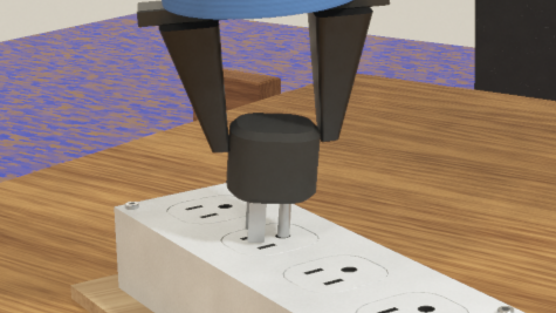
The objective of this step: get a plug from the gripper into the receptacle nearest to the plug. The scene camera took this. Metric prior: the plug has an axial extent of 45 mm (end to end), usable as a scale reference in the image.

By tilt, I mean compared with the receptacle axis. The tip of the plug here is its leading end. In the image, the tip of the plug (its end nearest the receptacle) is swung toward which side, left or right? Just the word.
left
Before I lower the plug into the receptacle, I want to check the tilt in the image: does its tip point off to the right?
No
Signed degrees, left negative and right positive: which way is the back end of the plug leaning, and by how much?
+5°
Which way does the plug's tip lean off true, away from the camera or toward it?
Away
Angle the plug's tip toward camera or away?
toward
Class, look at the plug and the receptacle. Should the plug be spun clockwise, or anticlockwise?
anticlockwise
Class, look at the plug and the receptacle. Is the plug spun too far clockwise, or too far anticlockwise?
clockwise
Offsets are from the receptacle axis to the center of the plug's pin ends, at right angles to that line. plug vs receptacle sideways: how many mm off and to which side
1 mm, left
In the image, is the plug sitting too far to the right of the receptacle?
No
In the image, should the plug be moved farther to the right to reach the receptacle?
Yes
